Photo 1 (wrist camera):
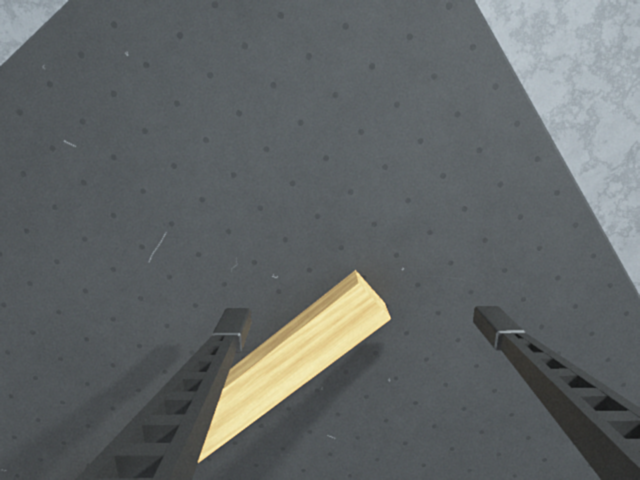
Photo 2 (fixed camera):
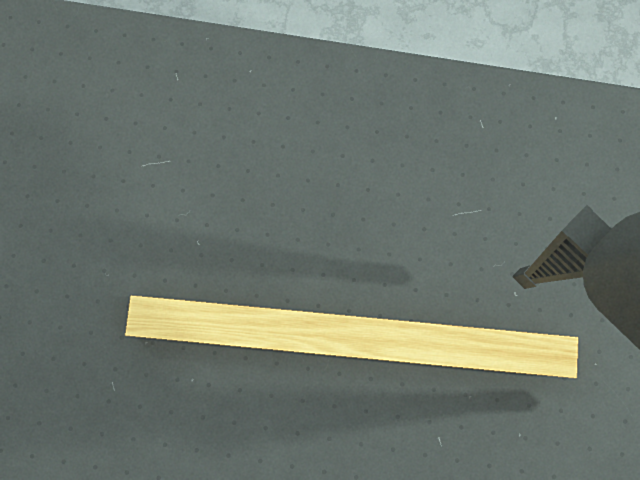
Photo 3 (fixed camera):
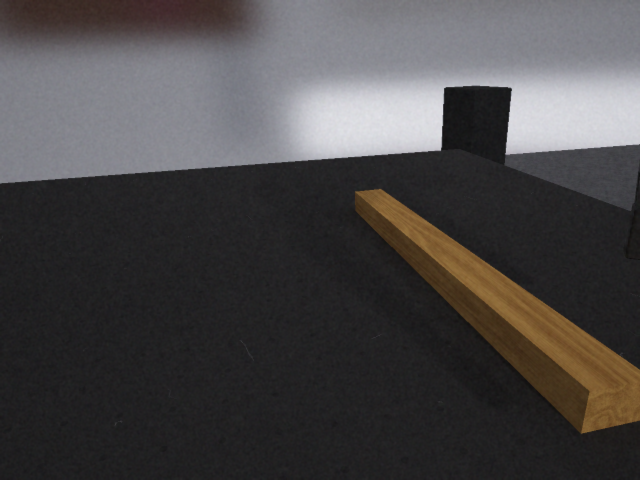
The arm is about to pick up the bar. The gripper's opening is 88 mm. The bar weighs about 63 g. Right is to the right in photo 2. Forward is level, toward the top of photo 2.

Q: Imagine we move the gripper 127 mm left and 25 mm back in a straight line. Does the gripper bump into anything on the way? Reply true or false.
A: false
